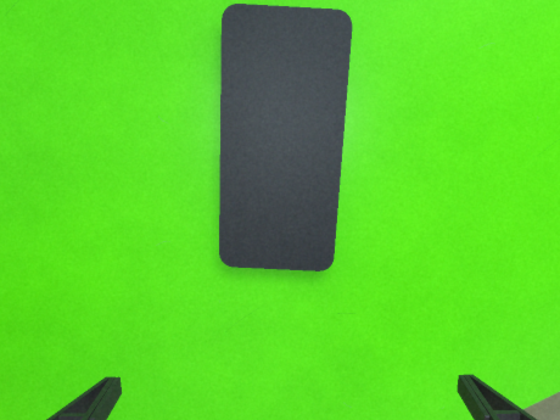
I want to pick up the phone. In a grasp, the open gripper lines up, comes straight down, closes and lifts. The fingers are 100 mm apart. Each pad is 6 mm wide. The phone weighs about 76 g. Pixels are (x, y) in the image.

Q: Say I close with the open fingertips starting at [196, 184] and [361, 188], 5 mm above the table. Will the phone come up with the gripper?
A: Yes
